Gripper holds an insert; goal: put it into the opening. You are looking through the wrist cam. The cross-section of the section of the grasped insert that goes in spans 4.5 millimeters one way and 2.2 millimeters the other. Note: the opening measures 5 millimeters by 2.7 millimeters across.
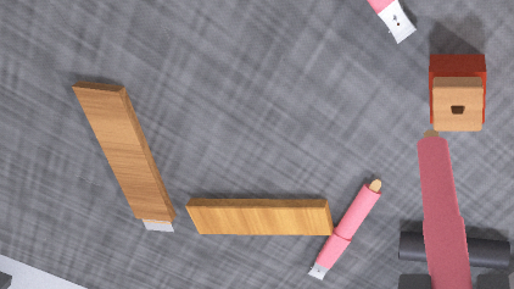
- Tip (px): [430, 131]
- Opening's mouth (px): [457, 109]
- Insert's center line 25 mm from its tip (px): [438, 187]
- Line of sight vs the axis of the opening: 19.3 degrees
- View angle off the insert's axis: 34.4 degrees
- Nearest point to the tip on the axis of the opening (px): [458, 140]
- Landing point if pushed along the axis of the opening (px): [433, 101]
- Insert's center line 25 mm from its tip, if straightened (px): [426, 169]
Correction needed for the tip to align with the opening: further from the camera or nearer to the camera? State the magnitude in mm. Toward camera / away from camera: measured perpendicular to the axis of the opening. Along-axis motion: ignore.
2.4 mm further
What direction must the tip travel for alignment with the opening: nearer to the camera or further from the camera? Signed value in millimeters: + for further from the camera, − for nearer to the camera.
2.4
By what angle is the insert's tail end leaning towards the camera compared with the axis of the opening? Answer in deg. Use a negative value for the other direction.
-12.3
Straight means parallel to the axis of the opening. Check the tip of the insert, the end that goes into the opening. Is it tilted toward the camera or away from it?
Toward the camera
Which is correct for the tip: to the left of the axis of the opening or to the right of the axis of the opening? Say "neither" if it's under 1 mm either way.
Left
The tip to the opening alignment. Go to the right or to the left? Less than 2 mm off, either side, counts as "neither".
Right
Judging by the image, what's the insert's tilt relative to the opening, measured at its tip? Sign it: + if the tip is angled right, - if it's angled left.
-7.0°
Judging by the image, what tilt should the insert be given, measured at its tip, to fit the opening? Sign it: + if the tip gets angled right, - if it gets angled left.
7.0°
